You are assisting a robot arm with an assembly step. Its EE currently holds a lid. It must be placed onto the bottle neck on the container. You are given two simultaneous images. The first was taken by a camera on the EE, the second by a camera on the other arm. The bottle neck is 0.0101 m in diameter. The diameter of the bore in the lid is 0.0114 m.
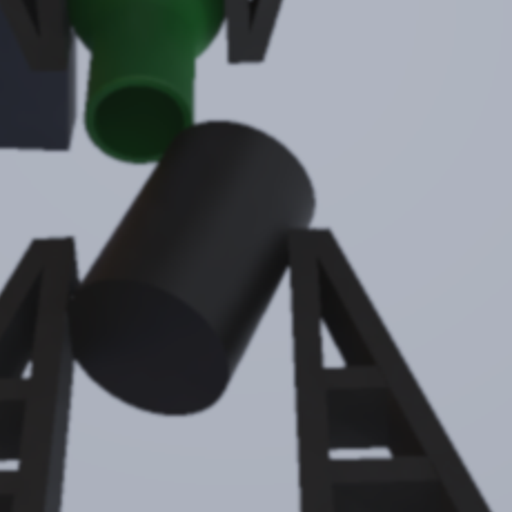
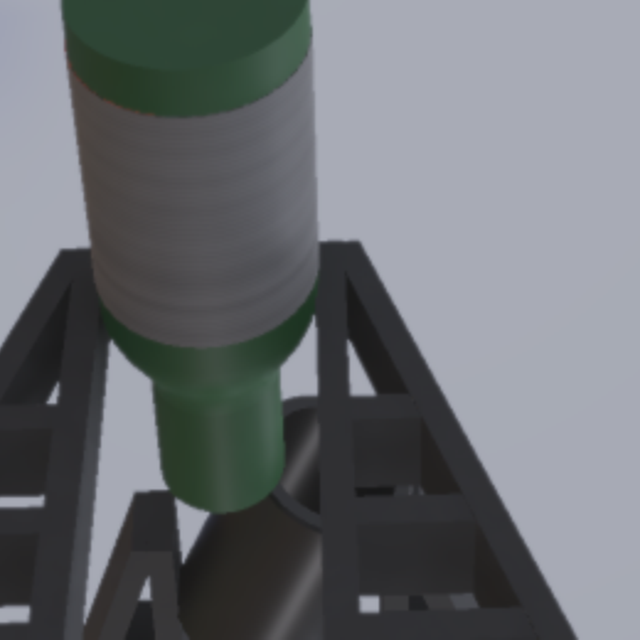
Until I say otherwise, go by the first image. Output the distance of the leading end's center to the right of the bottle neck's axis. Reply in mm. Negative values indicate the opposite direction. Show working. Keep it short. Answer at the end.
Leading end at [240, 184], bottle neck at [138, 122]
Gap along the axis ≈ 5.0 mm
Pushed straight on, it lands at [239, 149]
Its miss has a component of 101.4 px right
Scale that way ≈ 10.95 px/mm
Offset = 101.4 / 10.95 = 9.3 mm
Final answer: +9.3
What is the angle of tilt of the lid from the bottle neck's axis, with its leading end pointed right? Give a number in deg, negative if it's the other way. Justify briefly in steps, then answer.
Leading end at [240, 184]
20 mm back along its center line: [154, 333]
If it were straight, that would be at [241, 341]
The difference has a component of 87.8 px left
At about 12.4 px/mm, that's 87.8 / 12.4 = 7.1 mm
Its back end leans asin(7.1 / 20) = 21° that way, so its leading end points right
Final answer: +21
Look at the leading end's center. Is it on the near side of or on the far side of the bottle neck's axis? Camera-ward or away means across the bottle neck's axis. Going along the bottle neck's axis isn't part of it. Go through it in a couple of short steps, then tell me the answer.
The first image: leading end at [240, 184], bottle neck at [138, 122]
The second image: leading end at [333, 462], bottle neck at [222, 462]
Let g be the gap along the axis, d the offset away from the first image's camera, and s the offset to the right in the first image
s ≈ 9.3 mm
In the first image it looks 5.0 mm out along the axis: 0.6 g + 0.8 d - 0.04 s = 5.0
In the second image it looks 0.9 mm out along the axis: 0.61 g - 0.79 d = 0.9
Solving: g = 5.2 mm, d = 2.8 mm
Final answer: far side
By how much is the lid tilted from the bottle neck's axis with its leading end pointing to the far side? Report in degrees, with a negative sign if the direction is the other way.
-2
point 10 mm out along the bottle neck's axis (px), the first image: [134, 192]
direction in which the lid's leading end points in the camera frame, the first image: [0.35, -0.53, 0.77]
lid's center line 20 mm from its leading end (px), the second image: [257, 594]
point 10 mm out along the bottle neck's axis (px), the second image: [228, 537]
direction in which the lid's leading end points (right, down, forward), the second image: [0.34, -0.74, -0.59]
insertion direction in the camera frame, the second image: [-0.02, -0.78, -0.63]
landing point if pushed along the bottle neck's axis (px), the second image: [332, 424]
